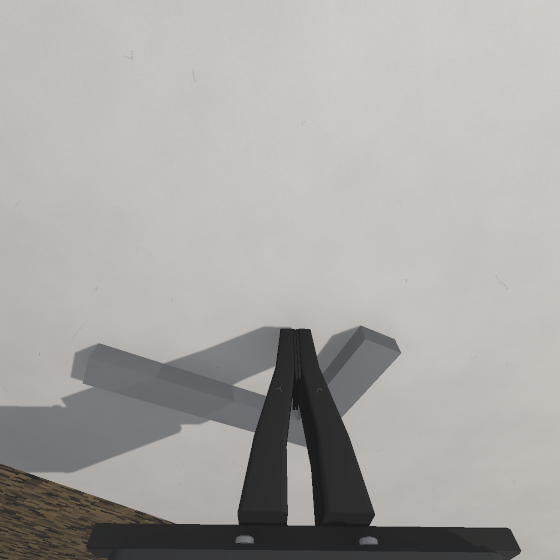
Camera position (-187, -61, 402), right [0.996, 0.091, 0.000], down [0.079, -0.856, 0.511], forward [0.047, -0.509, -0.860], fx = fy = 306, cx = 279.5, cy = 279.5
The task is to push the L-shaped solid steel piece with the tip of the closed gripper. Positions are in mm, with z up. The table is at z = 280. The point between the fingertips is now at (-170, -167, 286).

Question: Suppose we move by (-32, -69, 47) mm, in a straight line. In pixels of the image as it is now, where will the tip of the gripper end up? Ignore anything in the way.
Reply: (215, 515)

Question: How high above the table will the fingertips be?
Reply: 53 mm

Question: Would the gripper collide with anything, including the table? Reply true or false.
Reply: false
